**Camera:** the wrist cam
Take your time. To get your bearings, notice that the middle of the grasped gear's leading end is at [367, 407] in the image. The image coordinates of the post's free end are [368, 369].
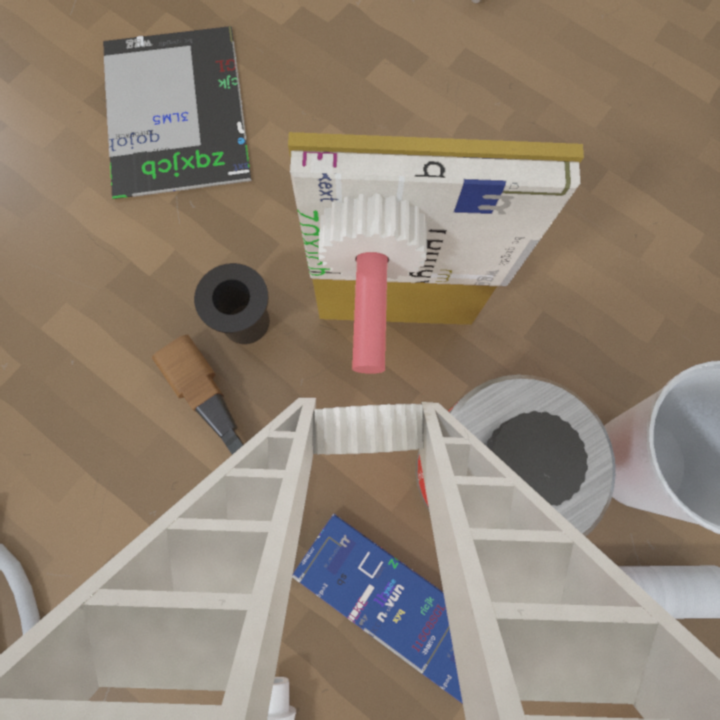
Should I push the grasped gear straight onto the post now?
No. Swing the grasped gear's rear end 5° left and 8° closer to the camera, pivoting on its leading end. Shift the grasped gear 5 mm closer to the camera. Then slide it straight on.
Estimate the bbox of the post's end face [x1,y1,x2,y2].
[352, 365, 384, 373]
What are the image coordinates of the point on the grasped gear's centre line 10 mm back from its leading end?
[368, 443]
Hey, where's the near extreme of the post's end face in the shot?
[368, 365]
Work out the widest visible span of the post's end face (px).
32
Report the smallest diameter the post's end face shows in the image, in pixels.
8
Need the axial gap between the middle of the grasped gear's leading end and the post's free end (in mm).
10
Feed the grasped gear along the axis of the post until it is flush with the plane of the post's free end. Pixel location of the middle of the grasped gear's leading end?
[368, 373]
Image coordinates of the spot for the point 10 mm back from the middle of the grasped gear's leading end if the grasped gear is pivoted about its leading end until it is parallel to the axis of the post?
[365, 443]
